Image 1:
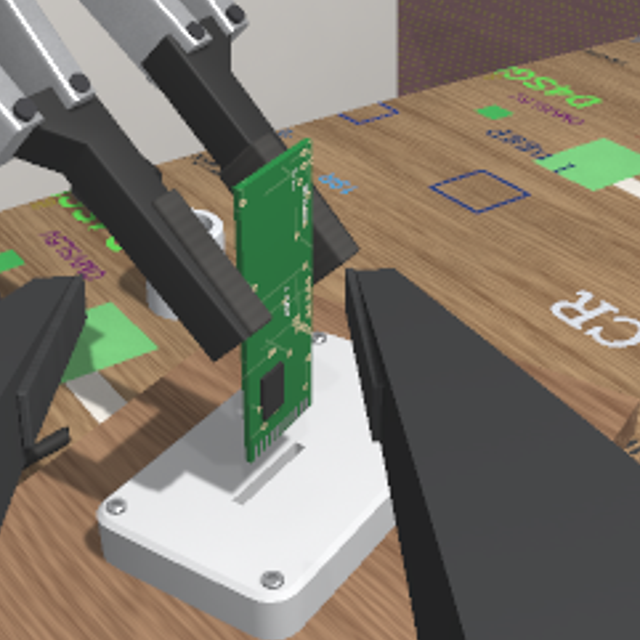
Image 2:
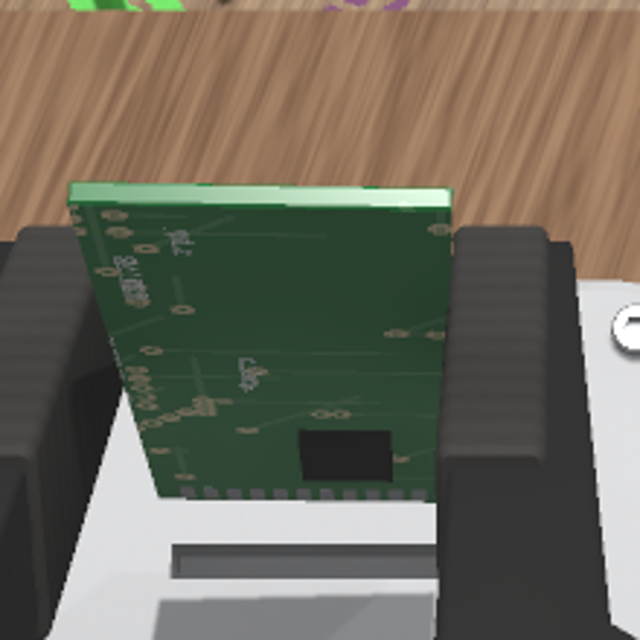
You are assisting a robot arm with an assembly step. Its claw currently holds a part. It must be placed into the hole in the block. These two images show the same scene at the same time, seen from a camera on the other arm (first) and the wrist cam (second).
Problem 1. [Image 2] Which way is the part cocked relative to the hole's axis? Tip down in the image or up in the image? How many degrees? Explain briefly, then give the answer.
Tip at (301, 492)
50 mm back along its center line: (275, 299)
If it were straight, that would be at (238, 335)
The difference has a component of 36.3 px up in the image
At about 13.66 px/mm, that's 36.3 / 13.66 = 2.7 mm
Its tail end leans asin(2.7 / 50) = 3° that way, so its tip points down in the image
=> Down, 3°

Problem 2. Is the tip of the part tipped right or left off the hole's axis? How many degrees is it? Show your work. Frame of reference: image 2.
Tip at (301, 492)
50 mm back along its center line: (275, 299)
If it were straight, that would be at (238, 335)
The difference has a component of 35.2 px right
At about 14.12 px/mm, that's 35.2 / 14.12 = 2.5 mm
Its tail end leans asin(2.5 / 50) = 3° that way, so its tip points left
=> Left, 3°

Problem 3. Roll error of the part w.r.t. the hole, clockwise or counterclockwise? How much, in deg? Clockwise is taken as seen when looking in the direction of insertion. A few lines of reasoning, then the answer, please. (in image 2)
Across its tip, its midline runs from (159, 490) to (441, 494)
Matched to the hole, that would run from (159, 490) to (441, 494)
So it's rolled about 0°
=> 0°

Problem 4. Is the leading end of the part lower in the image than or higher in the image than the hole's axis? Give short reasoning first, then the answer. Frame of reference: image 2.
Tip at (301, 492), hole at (313, 561)
Gap along the axis ≈ 13.4 mm
Pushed straight in, it lands at (313, 525)
Its miss has a component of 36.2 px up in the image
Scale that way ≈ 10.83 px/mm
Offset = 36.2 / 10.83 = 3.3 mm
=> Higher
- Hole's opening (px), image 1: (269, 473)
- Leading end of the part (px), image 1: (279, 432)
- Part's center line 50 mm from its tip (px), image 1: (275, 247)
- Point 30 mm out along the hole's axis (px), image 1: (265, 368)
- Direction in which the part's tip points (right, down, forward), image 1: [0.04, 0.81, 0.58]
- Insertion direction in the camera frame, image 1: [0.05, 0.85, 0.52]
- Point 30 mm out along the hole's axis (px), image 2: (282, 488)
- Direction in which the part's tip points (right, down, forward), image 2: [-0.05, 0.44, 0.90]
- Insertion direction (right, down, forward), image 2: [0.00, 0.39, 0.92]
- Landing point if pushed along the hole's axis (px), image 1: (281, 477)

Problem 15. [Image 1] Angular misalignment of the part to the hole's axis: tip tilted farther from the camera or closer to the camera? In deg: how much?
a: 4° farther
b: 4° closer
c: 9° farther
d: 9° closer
a

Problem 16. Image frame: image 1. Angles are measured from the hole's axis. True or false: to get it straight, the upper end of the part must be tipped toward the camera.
False
